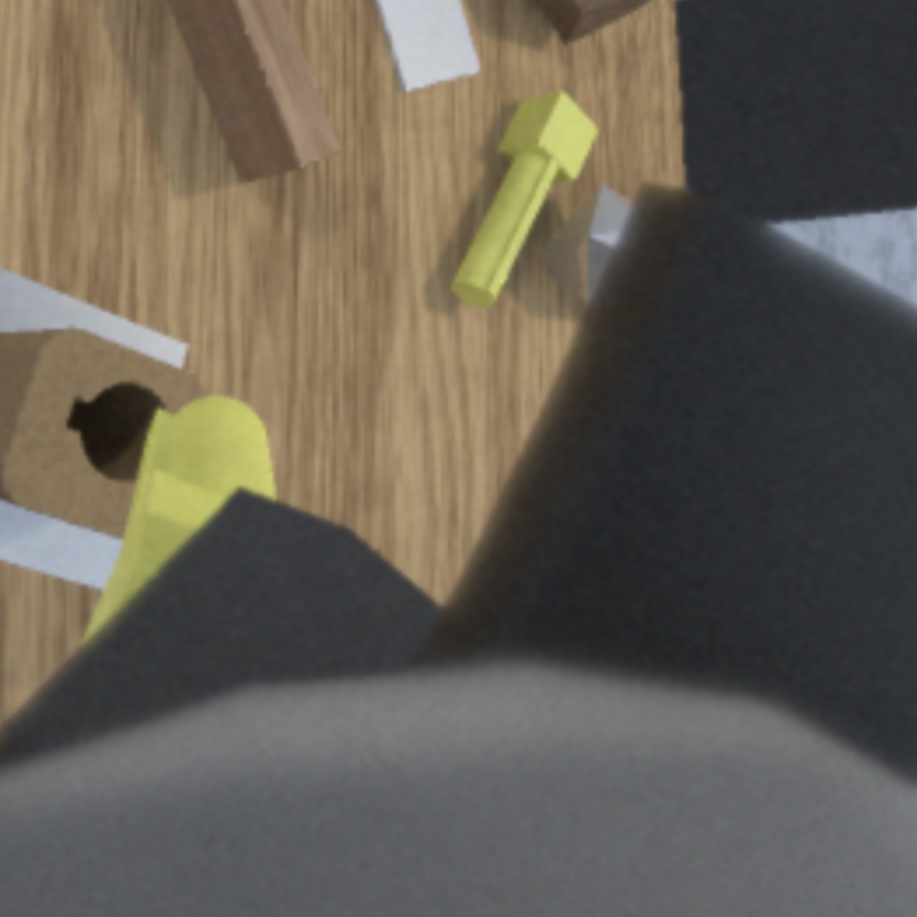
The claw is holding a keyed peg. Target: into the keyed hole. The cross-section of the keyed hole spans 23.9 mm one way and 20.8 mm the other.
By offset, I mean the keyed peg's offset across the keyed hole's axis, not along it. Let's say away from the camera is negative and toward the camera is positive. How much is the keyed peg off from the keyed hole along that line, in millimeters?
-2.8 mm
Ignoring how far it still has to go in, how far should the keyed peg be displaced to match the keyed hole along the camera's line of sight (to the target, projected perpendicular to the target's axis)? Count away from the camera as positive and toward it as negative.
-2.8 mm
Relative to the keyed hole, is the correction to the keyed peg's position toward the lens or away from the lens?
Toward the lens
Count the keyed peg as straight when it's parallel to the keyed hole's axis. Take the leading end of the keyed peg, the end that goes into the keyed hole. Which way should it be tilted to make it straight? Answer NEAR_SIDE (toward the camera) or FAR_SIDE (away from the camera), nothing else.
NEAR_SIDE
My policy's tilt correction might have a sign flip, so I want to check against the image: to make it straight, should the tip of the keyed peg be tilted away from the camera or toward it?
The tip should be tilted toward the camera.
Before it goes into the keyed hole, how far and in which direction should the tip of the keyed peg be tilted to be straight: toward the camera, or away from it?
27.0° toward the camera
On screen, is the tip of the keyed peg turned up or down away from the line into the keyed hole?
up
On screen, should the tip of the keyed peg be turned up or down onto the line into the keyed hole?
down
